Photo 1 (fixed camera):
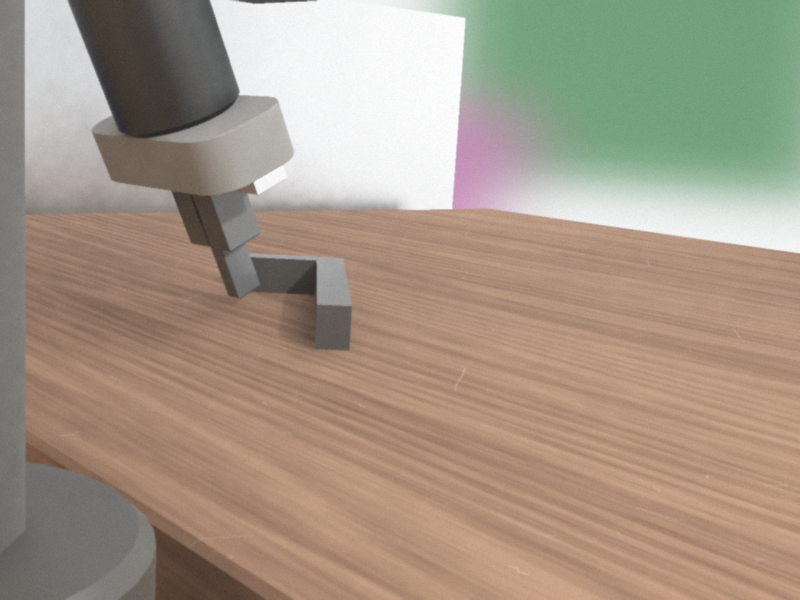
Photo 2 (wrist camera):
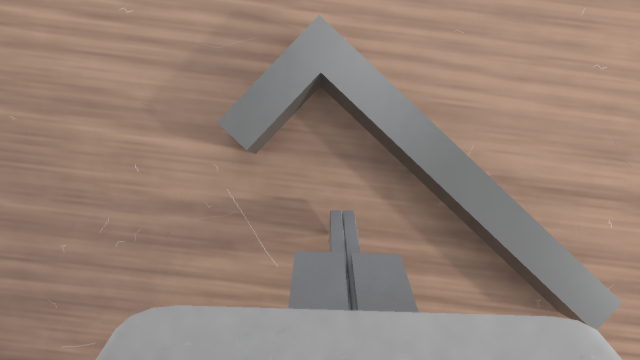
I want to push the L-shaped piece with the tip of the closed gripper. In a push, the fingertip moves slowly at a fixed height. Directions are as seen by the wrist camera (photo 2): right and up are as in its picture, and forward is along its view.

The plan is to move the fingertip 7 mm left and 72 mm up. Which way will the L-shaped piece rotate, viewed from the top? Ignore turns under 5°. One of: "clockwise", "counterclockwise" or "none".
clockwise

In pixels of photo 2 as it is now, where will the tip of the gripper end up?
(323, 34)

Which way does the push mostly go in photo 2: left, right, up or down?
up

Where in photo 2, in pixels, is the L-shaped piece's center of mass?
(412, 159)

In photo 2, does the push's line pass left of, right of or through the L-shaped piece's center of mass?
Left of it

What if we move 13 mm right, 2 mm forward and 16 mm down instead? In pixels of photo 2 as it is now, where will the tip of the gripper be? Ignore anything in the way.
(374, 266)

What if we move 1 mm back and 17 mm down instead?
(341, 271)
